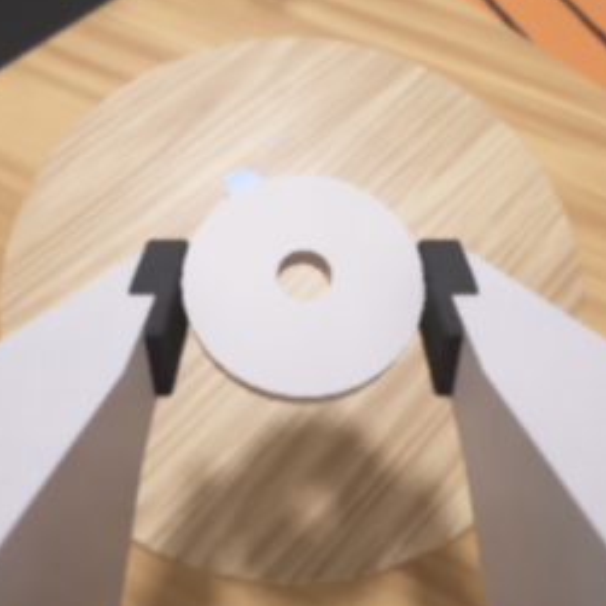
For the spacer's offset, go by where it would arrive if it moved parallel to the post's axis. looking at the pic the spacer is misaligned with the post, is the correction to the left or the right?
to the left
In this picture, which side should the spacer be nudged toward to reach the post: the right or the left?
It should be nudged toward the left.
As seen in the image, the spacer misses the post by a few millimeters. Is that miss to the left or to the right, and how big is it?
To the right, 9 mm
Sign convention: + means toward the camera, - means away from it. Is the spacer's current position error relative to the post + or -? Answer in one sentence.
The error is +.
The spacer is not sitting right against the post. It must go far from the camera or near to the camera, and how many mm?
Far from the camera, by 29 mm.
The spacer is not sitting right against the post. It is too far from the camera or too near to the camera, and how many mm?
Too near to the camera, by 29 mm.
